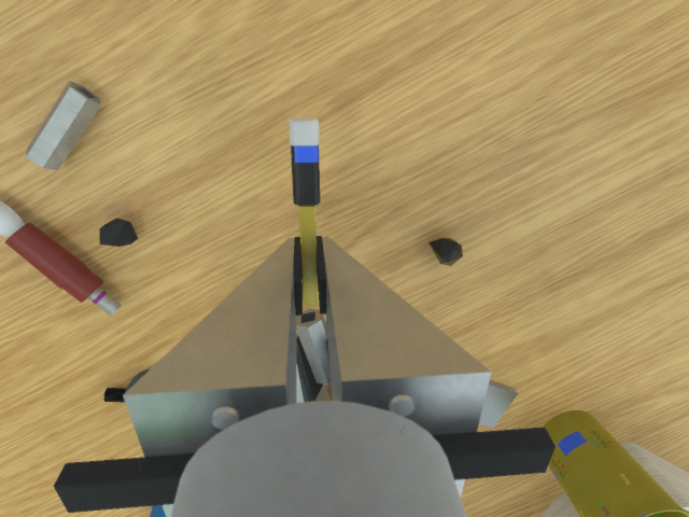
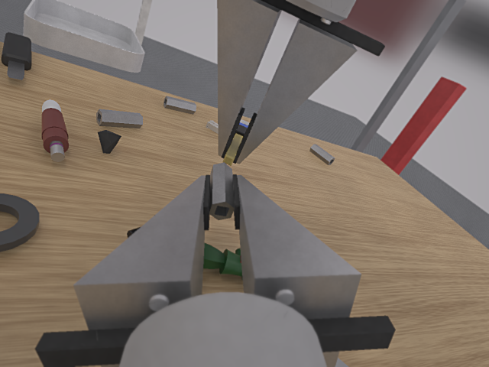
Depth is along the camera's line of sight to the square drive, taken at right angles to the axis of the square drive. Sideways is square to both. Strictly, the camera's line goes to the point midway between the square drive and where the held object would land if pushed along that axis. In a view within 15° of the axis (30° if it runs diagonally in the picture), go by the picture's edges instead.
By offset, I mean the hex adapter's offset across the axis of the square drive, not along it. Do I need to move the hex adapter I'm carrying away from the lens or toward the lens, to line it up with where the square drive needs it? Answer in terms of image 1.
I need to move it toward the lens.
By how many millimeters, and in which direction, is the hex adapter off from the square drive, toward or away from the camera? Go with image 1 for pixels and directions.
4.1 mm away from the camera
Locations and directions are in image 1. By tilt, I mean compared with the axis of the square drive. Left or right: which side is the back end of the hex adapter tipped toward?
Right
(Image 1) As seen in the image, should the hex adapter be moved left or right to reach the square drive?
Right
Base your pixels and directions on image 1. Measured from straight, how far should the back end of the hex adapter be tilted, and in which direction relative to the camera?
5.4°, toward the camera
